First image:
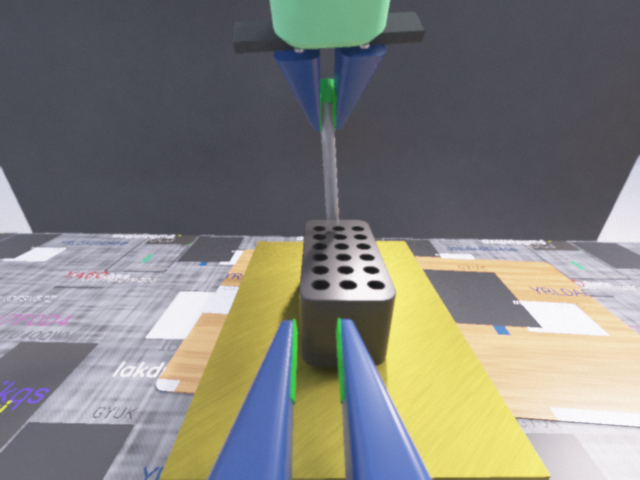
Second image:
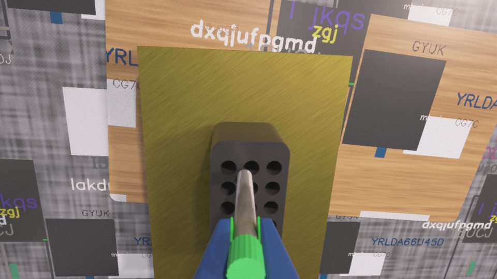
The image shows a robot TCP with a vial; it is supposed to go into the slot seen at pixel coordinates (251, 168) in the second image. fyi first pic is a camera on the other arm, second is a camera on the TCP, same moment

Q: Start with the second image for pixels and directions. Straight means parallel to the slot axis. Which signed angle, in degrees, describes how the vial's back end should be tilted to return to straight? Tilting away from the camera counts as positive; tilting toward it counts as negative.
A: +9°
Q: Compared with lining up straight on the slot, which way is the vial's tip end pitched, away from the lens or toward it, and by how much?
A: Away from the lens, 9°
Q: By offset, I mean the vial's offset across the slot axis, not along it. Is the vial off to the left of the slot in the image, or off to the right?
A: It's off to the left.
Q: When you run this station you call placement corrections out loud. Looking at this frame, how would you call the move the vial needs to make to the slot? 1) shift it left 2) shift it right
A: 2
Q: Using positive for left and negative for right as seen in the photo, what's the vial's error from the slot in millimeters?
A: +5.8 mm
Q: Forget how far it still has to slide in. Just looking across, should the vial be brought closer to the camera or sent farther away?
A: closer
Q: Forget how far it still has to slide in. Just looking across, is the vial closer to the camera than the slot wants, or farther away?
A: farther away
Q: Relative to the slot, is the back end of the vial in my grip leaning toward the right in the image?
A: No
